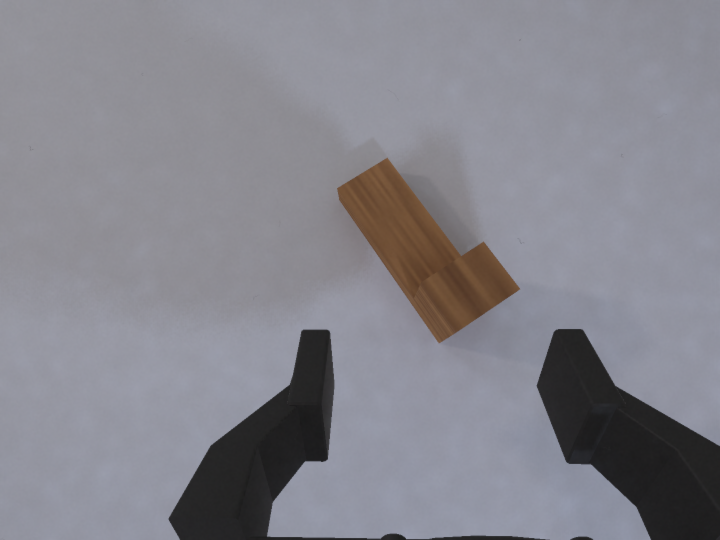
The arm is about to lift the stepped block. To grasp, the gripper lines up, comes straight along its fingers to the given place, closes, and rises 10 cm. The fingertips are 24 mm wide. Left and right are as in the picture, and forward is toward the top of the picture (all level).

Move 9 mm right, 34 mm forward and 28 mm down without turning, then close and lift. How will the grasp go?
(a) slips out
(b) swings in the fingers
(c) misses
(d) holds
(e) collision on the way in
d

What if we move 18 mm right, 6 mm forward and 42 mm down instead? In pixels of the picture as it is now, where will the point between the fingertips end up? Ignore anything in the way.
(465, 349)

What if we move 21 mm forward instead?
(434, 293)

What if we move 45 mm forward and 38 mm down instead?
(420, 257)

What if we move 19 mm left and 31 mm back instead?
(381, 461)
